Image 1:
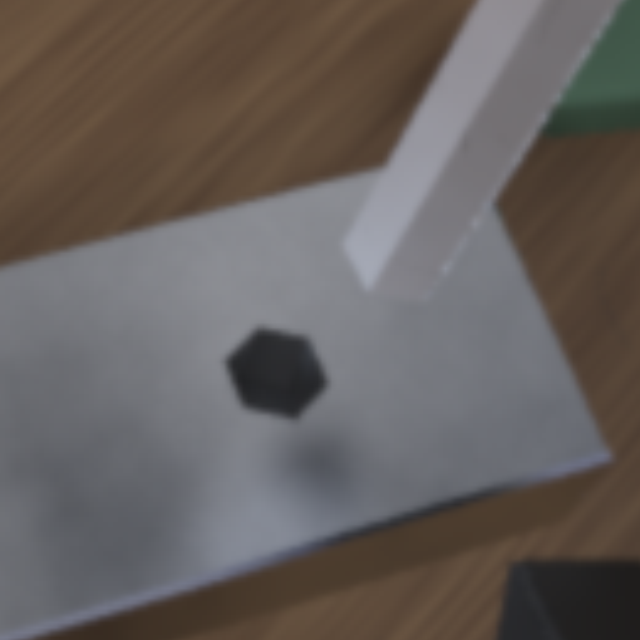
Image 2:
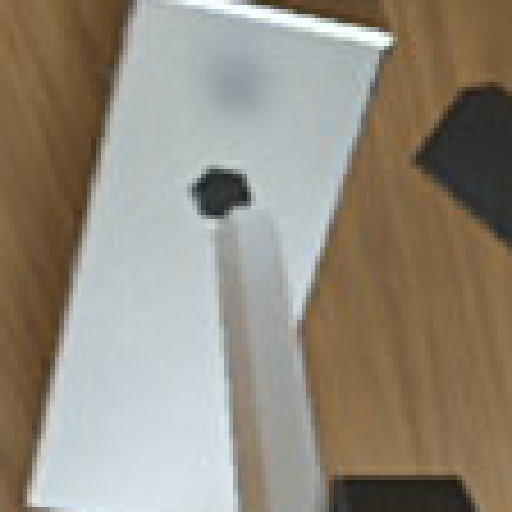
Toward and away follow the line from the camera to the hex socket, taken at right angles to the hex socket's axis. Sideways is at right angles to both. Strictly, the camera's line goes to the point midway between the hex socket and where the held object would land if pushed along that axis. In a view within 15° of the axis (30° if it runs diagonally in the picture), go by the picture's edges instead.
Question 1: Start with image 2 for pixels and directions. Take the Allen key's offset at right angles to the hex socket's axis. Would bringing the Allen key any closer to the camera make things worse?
Yes
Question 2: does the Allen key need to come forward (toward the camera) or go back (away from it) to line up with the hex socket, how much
back, 4.6 mm
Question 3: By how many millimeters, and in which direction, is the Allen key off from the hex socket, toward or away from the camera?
4.6 mm toward the camera
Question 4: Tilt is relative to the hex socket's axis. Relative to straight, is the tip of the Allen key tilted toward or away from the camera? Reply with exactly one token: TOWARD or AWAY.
AWAY
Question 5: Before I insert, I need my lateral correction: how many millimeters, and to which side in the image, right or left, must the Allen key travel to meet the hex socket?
2.6 mm, left
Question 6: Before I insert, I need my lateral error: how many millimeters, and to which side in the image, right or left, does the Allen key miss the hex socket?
2.6 mm, right
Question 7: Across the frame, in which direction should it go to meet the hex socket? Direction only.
left
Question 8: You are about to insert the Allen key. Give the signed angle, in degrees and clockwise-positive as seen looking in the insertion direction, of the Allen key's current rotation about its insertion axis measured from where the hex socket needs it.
-5°
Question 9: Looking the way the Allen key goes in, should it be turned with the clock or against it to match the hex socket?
With it
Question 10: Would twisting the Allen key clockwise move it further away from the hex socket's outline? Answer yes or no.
No
